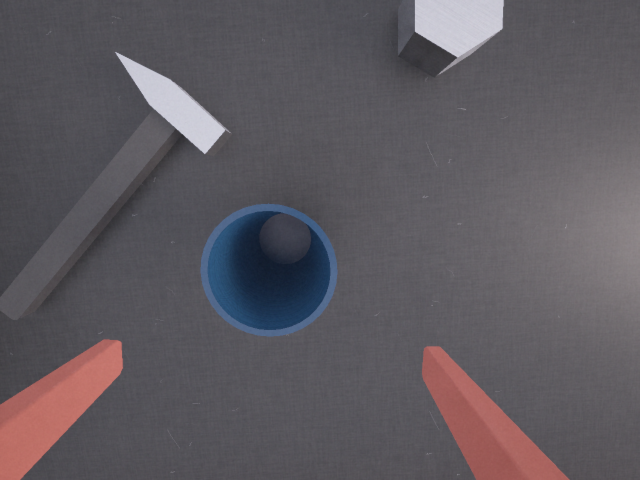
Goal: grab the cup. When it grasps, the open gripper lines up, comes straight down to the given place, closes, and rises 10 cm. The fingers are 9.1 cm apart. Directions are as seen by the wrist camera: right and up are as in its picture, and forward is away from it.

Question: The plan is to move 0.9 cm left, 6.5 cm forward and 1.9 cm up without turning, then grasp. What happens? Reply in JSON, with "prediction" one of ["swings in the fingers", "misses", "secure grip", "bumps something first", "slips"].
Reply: {"prediction": "misses"}

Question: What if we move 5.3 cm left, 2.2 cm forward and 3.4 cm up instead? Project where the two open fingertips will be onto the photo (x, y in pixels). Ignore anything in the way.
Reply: (10, 242) and (262, 249)

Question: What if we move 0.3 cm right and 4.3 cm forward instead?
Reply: (186, 322) and (400, 326)

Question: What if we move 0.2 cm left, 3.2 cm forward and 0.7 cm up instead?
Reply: (163, 309) and (395, 314)

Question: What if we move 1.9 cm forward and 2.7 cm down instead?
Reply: (151, 415) and (407, 419)

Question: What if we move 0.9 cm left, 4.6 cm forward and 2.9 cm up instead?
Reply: (161, 253) and (372, 259)

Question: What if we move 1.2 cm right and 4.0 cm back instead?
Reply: (63, 425) and (543, 432)

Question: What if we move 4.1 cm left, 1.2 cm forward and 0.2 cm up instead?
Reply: (17, 338) and (291, 343)

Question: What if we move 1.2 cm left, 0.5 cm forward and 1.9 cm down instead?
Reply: (91, 409) and (379, 413)
